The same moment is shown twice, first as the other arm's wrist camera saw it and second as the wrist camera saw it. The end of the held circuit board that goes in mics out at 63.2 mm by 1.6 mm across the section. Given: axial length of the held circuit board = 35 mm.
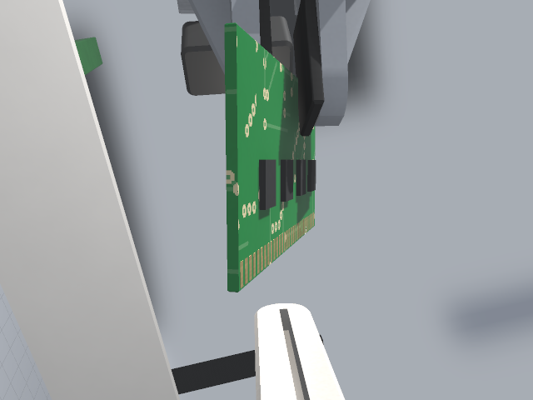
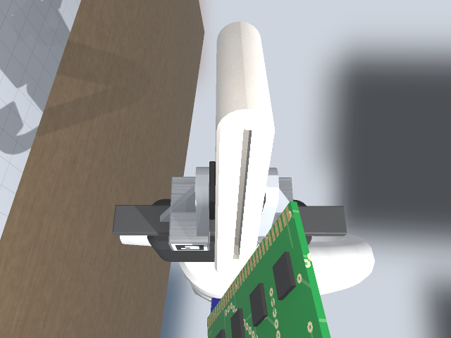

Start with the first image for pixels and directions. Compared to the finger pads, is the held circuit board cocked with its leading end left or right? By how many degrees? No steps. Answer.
Left, 0.5 degrees
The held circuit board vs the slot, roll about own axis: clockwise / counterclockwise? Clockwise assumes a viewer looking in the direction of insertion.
Clockwise
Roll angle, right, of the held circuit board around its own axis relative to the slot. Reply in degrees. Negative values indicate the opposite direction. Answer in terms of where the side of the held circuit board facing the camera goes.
-17.0
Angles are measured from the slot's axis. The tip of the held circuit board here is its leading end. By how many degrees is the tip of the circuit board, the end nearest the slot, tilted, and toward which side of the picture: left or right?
3.3° to the left
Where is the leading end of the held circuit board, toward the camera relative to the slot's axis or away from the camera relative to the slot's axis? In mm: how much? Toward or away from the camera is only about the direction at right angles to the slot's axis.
Away, 0.6 mm
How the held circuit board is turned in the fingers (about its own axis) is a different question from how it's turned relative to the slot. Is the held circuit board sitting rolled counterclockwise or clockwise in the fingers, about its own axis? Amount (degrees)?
Clockwise, 20.3 degrees
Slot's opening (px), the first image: (294, 359)
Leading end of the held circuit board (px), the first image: (285, 248)
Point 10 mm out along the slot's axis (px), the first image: (291, 311)
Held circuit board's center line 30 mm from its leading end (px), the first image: (285, 95)
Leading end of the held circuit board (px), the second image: (242, 271)
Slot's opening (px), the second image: (240, 206)
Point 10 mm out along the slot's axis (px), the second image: (242, 233)
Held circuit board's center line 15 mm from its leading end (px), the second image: (249, 326)
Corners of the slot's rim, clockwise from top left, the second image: (243, 131), (251, 131), (239, 258), (233, 258)
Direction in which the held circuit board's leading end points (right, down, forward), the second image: [-0.07, -0.73, 0.68]
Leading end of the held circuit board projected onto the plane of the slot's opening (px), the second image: (239, 205)
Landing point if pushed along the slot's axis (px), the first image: (292, 358)
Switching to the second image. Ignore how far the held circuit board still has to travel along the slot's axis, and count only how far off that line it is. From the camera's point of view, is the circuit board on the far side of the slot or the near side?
The near side
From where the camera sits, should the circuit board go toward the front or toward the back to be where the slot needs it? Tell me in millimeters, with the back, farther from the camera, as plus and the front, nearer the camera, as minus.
+0.7 mm
